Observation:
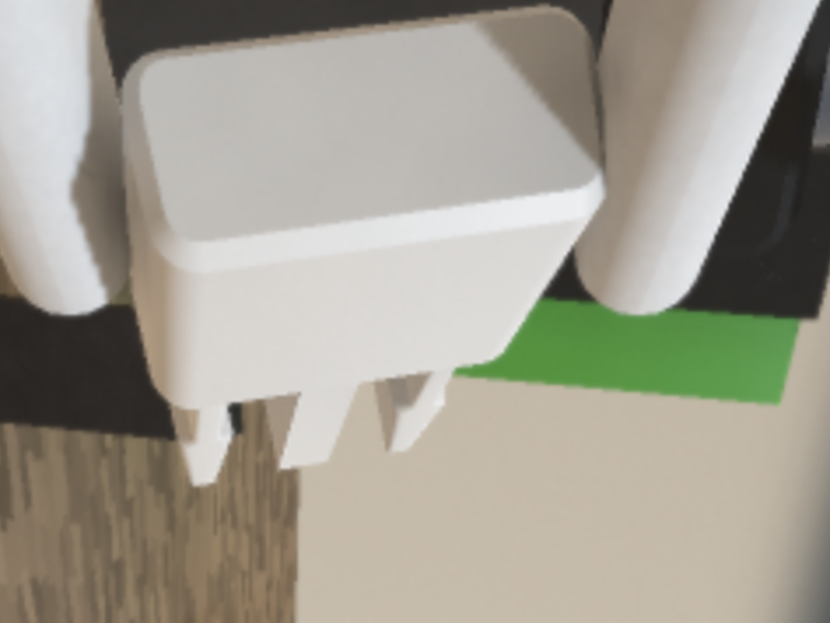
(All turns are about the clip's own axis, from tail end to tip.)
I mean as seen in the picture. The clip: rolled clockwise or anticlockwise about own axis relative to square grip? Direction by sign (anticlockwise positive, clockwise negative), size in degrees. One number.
+12
